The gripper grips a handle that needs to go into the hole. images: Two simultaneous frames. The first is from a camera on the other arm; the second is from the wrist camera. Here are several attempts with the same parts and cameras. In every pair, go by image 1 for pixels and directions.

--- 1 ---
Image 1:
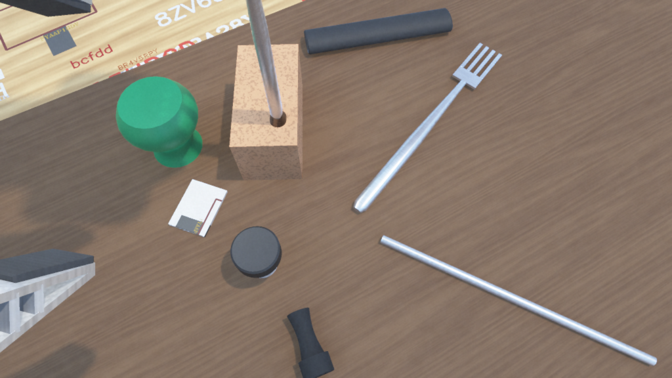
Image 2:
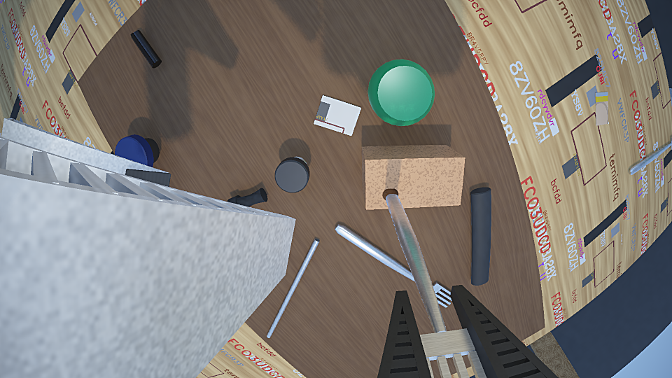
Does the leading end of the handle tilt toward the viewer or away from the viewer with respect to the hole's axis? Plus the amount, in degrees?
0 degrees
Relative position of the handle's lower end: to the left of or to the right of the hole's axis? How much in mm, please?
0.0 mm
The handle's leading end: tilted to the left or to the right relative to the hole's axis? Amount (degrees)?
0 degrees
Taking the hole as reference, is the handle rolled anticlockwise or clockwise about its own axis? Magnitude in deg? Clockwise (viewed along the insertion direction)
0 degrees
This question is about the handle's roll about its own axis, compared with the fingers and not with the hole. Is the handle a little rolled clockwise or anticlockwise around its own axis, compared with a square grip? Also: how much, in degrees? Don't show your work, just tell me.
0 degrees
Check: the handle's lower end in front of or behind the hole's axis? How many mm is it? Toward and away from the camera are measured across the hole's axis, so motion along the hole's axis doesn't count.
0.0 mm
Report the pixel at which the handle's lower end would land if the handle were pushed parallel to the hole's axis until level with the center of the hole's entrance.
(278, 118)

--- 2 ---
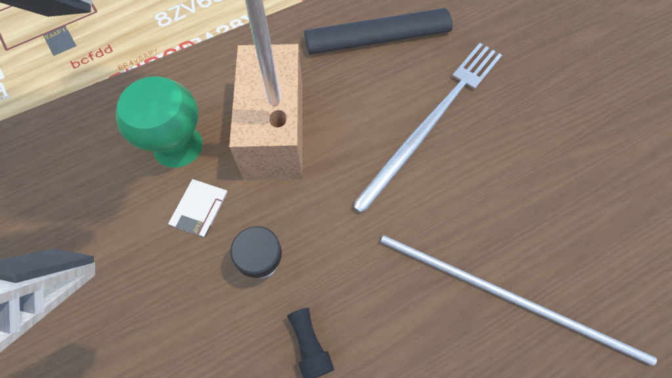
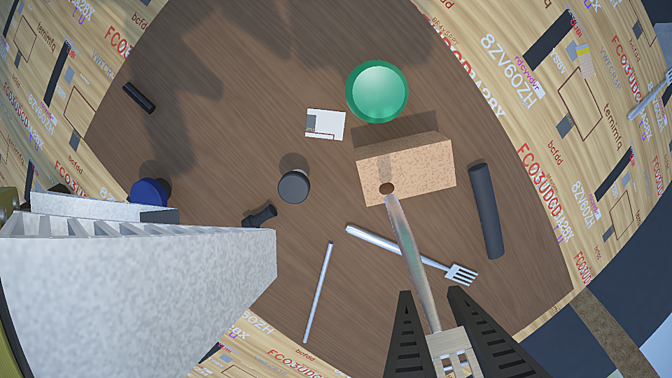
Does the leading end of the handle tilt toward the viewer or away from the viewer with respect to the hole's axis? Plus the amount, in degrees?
0 degrees
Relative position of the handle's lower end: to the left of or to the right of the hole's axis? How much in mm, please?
right, 0.1 mm
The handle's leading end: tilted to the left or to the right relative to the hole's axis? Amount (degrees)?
0 degrees
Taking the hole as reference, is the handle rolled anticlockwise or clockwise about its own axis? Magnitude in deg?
0 degrees
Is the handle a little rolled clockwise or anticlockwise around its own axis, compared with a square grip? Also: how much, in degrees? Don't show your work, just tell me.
anticlockwise, 12 degrees
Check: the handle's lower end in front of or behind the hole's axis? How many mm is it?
0.0 mm
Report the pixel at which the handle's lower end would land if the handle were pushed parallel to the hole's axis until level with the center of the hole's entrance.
(278, 118)

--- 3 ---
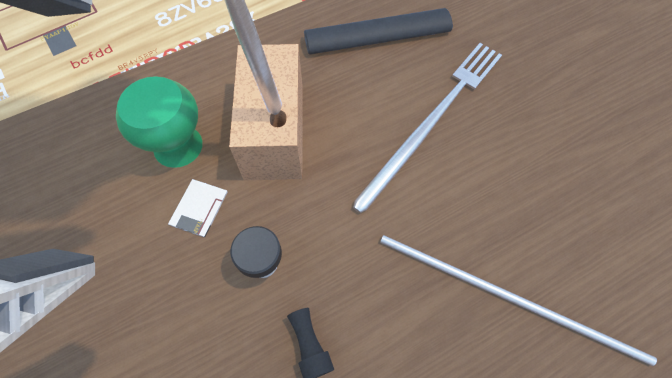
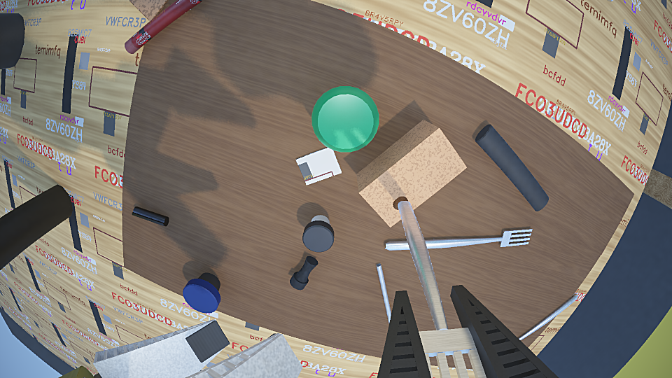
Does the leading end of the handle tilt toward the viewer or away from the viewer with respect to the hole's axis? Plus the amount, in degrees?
0 degrees
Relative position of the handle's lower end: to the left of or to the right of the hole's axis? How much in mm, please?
left, 0.1 mm
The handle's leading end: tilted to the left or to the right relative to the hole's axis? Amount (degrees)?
right, 5 degrees
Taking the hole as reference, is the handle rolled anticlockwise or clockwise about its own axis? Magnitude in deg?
clockwise, 39 degrees
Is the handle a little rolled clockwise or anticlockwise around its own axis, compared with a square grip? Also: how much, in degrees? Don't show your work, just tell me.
0 degrees
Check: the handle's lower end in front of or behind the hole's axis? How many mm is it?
behind, 2.2 mm
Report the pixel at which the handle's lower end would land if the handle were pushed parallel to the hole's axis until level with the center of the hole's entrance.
(277, 115)

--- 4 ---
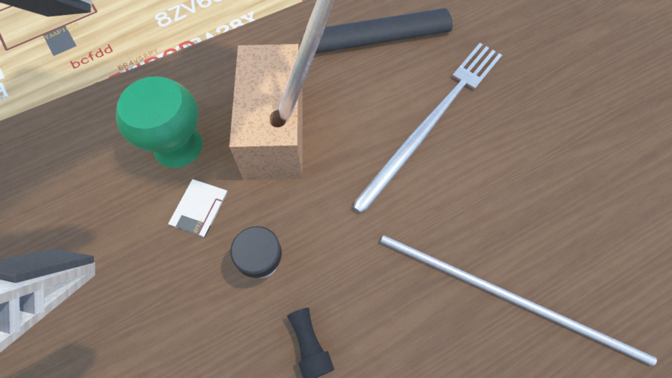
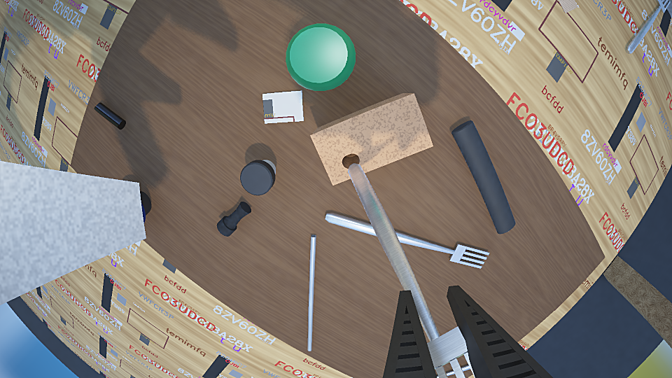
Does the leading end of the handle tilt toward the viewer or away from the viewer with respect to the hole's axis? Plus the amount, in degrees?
toward, 4 degrees
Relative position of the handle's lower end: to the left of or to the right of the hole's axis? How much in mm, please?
right, 3.3 mm
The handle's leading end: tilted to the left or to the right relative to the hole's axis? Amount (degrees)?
left, 20 degrees
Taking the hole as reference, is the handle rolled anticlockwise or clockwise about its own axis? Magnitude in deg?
anticlockwise, 10 degrees
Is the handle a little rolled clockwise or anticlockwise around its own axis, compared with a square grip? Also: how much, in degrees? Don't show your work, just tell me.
anticlockwise, 29 degrees
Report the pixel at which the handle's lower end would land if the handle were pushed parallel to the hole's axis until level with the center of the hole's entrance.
(284, 118)

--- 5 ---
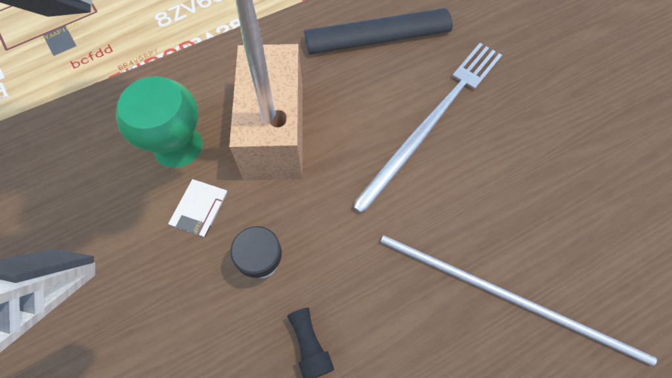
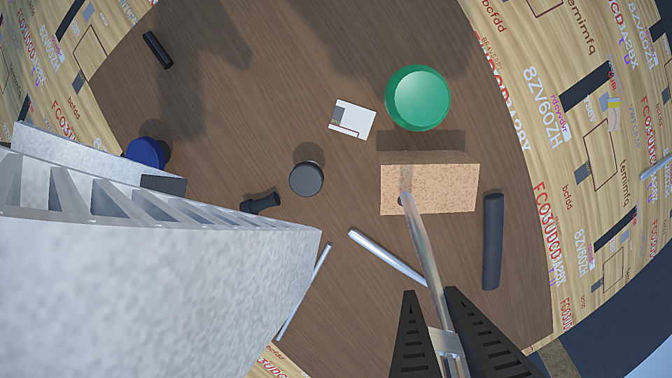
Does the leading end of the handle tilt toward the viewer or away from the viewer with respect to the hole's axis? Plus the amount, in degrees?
away, 2 degrees
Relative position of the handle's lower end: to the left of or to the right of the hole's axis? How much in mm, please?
left, 4.9 mm
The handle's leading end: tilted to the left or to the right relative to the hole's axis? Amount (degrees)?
left, 1 degree
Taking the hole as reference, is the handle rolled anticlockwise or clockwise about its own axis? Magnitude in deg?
clockwise, 25 degrees
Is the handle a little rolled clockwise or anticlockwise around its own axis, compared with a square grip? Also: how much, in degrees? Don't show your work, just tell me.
clockwise, 25 degrees
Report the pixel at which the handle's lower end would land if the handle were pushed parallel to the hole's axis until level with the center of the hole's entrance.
(269, 119)

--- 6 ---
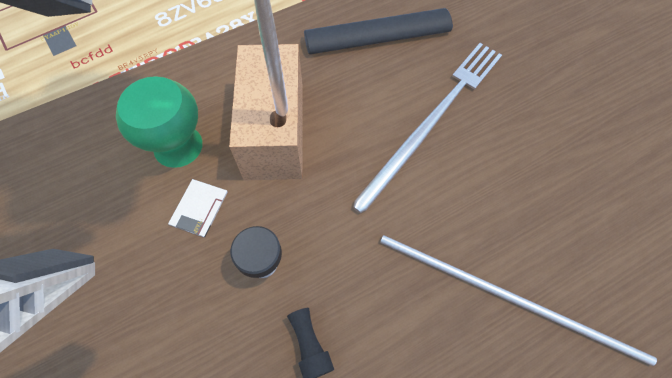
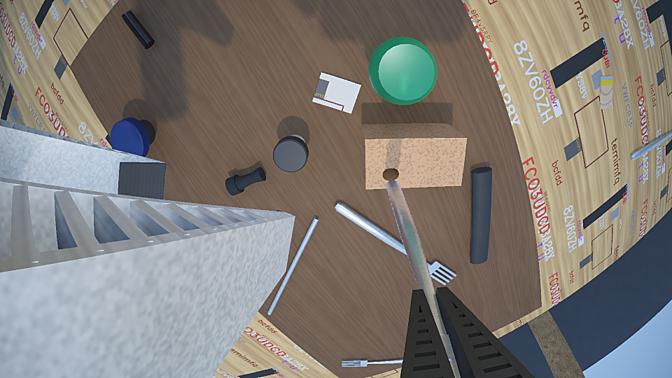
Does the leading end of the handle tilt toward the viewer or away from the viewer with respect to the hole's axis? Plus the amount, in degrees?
0 degrees
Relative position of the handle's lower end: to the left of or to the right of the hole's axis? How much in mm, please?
right, 3.2 mm
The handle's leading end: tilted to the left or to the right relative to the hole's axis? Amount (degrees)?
0 degrees
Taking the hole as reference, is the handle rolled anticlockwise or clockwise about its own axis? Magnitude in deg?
0 degrees
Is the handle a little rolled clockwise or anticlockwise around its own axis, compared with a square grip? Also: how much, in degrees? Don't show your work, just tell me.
0 degrees
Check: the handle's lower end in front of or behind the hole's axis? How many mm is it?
in front, 0.9 mm
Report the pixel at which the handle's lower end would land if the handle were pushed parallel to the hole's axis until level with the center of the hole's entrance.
(283, 118)
